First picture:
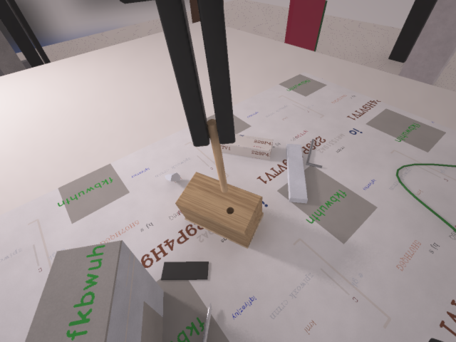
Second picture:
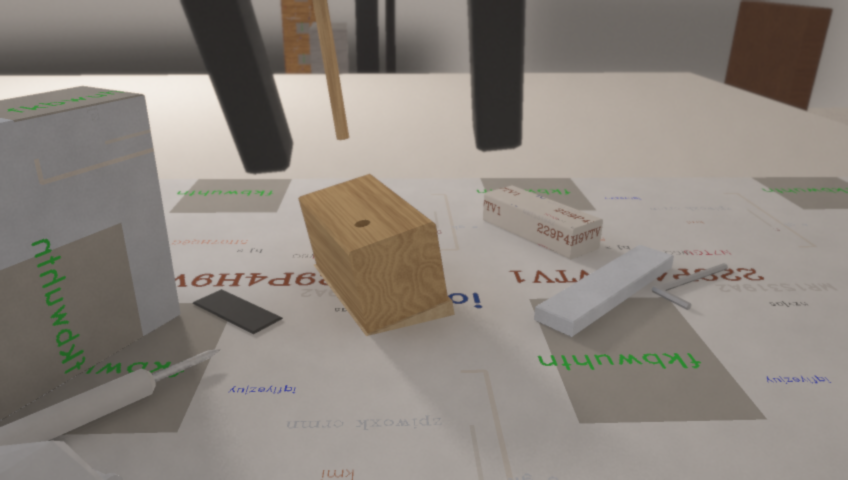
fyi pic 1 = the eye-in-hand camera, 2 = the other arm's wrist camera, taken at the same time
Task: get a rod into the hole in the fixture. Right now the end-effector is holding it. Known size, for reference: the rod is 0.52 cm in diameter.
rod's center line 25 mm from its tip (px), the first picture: (220, 170)
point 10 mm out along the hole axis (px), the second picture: (357, 202)

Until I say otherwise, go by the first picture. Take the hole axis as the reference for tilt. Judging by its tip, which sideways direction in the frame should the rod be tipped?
Right

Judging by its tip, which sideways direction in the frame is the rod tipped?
Left
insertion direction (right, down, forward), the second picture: [0.15, 0.87, 0.47]
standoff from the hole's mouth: 38.4 mm
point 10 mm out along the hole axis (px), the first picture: (228, 205)

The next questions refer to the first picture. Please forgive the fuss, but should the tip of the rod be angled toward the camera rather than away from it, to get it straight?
No

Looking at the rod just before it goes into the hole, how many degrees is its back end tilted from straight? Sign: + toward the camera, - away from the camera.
-2.2°
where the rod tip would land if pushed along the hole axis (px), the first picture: (230, 210)
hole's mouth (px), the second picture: (362, 223)
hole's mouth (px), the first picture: (230, 210)
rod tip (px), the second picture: (342, 138)
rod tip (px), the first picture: (224, 189)
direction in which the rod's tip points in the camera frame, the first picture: [0.08, 0.59, 0.81]
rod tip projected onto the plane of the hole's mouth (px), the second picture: (362, 223)
